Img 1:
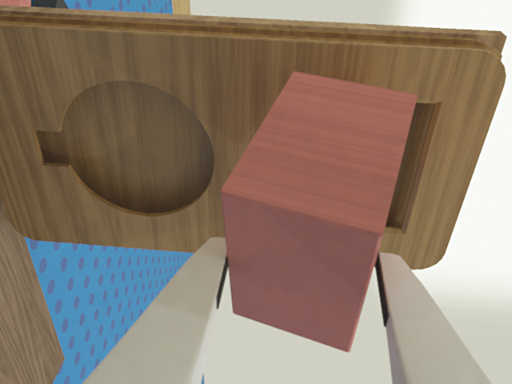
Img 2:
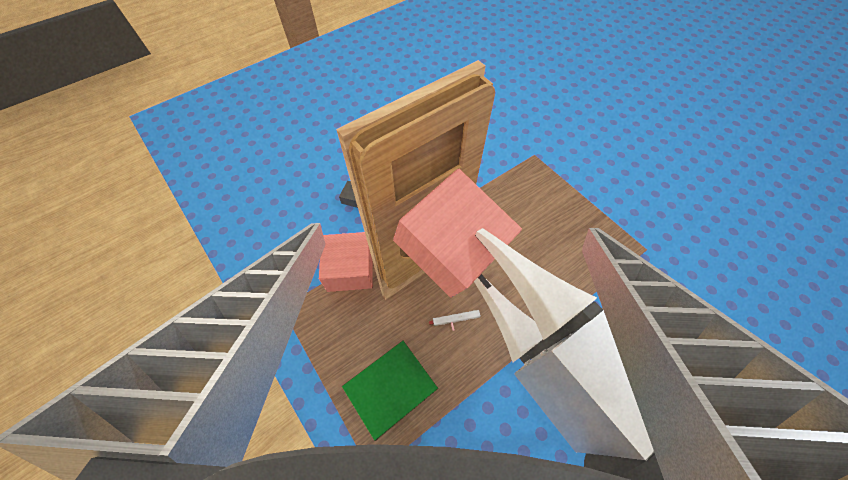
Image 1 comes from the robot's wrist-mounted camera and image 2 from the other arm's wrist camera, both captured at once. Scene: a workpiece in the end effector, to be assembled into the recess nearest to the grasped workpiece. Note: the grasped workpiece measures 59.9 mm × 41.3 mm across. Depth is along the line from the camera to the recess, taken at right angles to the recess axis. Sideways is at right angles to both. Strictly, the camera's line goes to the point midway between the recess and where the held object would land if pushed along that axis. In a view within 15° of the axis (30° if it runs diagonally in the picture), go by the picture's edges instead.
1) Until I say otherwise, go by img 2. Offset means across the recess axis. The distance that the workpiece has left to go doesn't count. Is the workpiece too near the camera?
No
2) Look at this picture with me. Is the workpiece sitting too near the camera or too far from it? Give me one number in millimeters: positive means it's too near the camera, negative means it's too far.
-2 mm
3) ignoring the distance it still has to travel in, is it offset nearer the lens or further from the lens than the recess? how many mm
further from the lens, 2 mm
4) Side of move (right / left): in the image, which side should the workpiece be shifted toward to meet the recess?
Right
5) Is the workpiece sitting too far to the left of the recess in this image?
Yes
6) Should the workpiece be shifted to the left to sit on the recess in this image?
No
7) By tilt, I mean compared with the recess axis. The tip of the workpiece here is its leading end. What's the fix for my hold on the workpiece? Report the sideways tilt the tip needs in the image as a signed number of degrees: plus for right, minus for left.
2.0°
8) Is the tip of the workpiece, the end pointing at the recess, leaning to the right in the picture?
No
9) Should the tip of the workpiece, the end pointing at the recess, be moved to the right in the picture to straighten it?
Yes
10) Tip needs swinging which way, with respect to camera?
Away from the camera.
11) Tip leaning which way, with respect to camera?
Toward the camera.
